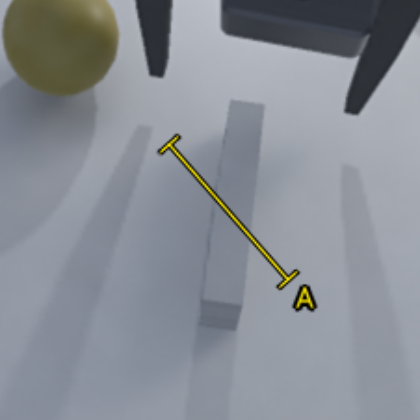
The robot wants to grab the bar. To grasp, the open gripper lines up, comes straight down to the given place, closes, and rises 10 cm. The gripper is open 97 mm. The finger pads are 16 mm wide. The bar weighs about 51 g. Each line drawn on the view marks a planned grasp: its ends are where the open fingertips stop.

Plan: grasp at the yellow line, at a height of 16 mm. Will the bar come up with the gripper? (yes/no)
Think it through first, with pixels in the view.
Open fingertips: (169, 144) and (288, 279)
Way in: clear.
The fingers overlap it by 10 mm from their tips.
Width at the pads: 38 mm
Once gripped, the pads press on it head-on.
Weight: about 51 g
Center of mass: (233, 210), 6 mm horizontally from the middle of where it's gripped
The pads can hold that.
Answer: yes
